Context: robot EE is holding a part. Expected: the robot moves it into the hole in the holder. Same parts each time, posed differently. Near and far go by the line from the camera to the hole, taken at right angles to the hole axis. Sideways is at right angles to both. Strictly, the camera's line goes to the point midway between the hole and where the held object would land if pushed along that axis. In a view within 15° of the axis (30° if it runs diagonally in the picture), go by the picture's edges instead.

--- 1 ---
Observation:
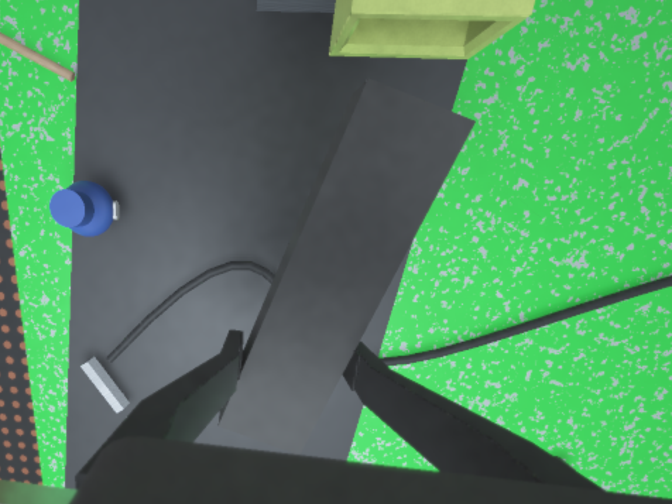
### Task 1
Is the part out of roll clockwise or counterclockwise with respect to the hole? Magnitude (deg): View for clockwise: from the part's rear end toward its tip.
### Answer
2 deg clockwise
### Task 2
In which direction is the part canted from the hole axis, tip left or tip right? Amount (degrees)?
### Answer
16 deg right
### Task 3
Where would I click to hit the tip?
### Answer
(409, 107)
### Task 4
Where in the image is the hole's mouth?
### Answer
(415, 38)

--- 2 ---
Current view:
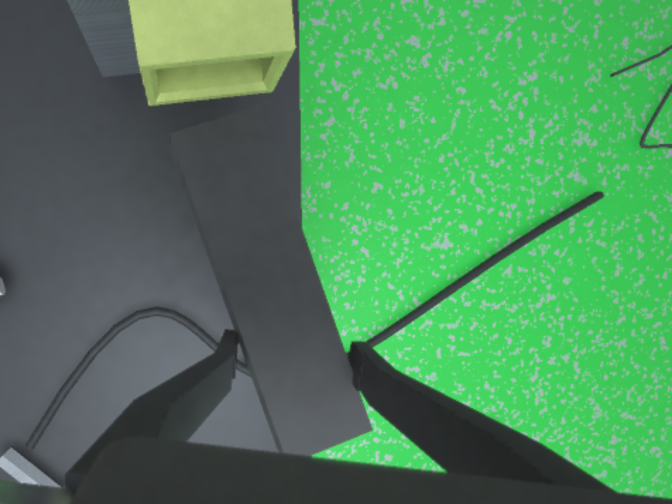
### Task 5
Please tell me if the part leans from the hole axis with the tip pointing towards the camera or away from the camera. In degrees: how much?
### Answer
7 deg away
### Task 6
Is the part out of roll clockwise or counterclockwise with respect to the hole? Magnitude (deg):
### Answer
2 deg clockwise
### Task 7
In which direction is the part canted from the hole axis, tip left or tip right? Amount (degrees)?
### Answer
12 deg left
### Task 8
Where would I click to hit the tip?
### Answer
(212, 130)
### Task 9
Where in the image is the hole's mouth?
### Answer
(214, 80)

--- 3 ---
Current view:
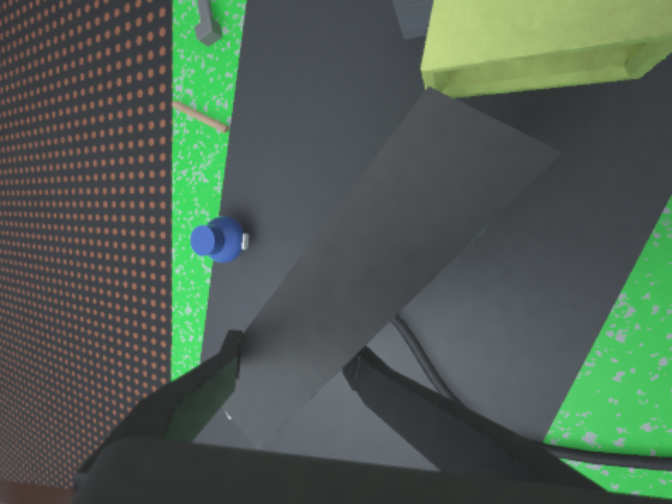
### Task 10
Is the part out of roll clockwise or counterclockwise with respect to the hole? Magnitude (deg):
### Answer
2 deg counterclockwise
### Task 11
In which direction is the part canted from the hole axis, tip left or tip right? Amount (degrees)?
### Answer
30 deg right
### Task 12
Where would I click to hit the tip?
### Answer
(489, 125)
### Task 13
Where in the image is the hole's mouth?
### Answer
(528, 74)

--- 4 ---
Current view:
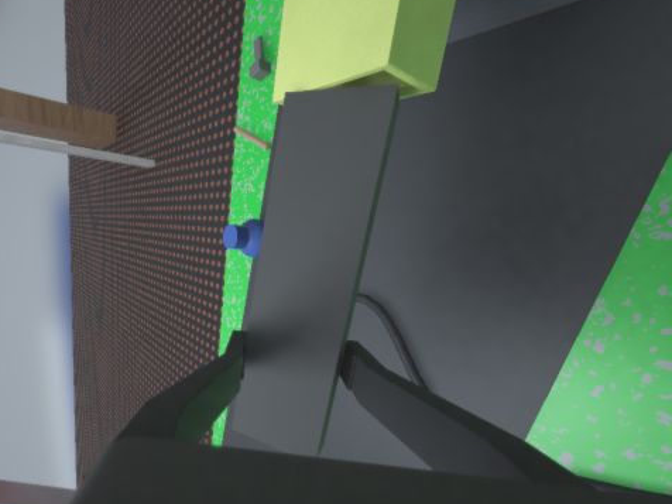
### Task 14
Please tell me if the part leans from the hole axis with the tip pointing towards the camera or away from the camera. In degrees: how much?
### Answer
3 deg away
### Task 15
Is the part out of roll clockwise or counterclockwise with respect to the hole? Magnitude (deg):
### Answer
27 deg clockwise
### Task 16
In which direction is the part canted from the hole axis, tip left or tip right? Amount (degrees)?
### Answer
2 deg right
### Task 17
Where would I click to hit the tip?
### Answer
(341, 98)
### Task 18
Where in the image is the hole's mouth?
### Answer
(346, 97)

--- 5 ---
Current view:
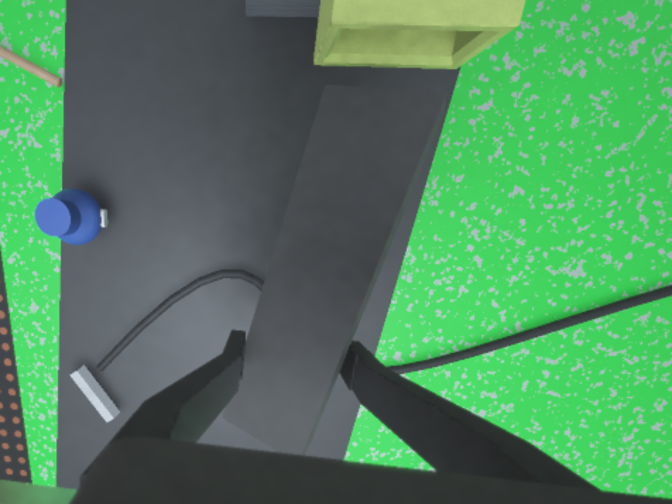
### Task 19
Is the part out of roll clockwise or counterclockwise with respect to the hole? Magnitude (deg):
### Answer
27 deg counterclockwise
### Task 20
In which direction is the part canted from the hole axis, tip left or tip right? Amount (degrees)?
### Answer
11 deg right
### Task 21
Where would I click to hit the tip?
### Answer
(384, 99)
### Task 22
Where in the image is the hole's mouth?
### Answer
(400, 48)

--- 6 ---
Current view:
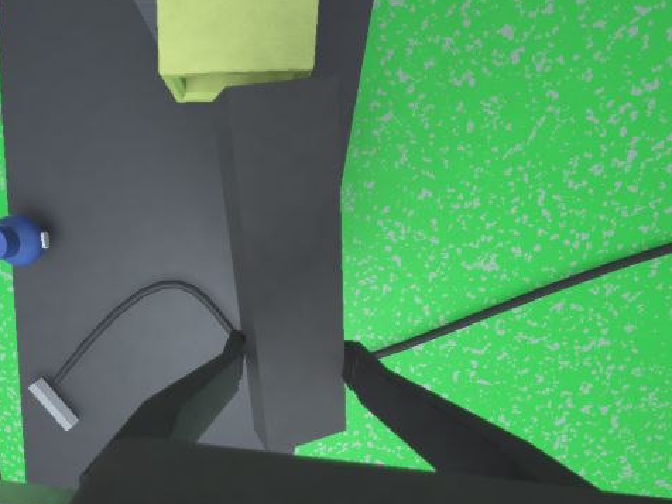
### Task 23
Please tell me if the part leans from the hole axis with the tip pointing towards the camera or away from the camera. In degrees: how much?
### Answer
6 deg towards
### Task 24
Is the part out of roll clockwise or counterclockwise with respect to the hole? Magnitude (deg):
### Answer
20 deg clockwise
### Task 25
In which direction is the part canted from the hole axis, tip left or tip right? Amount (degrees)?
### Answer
8 deg left
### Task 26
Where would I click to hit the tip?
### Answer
(272, 89)
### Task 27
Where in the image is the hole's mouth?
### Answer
(236, 87)

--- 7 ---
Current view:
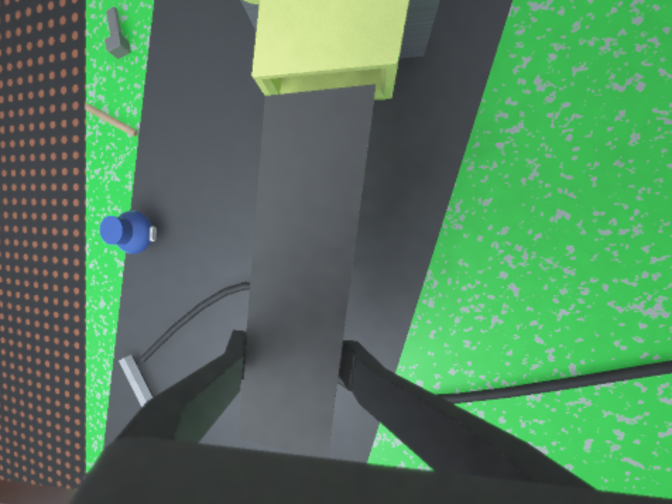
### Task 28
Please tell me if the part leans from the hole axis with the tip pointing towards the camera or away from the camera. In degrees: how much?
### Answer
1 deg away
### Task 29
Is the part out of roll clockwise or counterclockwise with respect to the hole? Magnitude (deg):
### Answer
2 deg clockwise
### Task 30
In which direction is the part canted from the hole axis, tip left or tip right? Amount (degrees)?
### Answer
2 deg left
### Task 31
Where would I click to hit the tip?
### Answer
(319, 100)
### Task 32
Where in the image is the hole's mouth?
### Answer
(323, 88)

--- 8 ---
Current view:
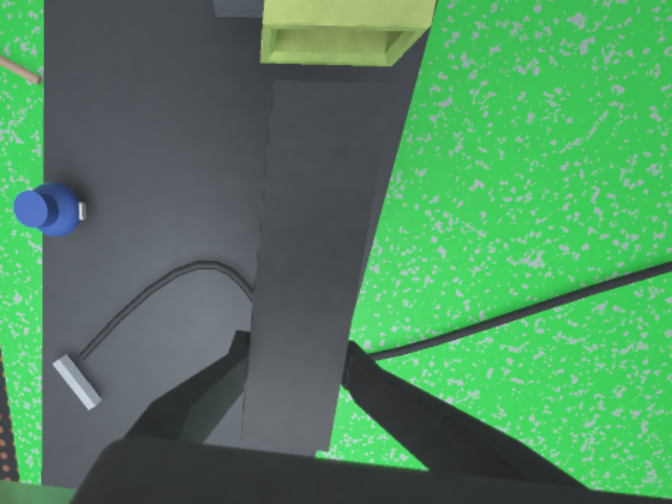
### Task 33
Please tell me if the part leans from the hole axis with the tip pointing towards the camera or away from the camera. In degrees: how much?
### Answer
0 deg
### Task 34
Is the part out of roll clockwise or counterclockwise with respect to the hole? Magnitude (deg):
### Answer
0 deg
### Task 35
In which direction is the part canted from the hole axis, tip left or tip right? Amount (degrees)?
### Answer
0 deg
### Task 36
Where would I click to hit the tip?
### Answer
(328, 91)
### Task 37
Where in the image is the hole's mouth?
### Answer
(333, 47)
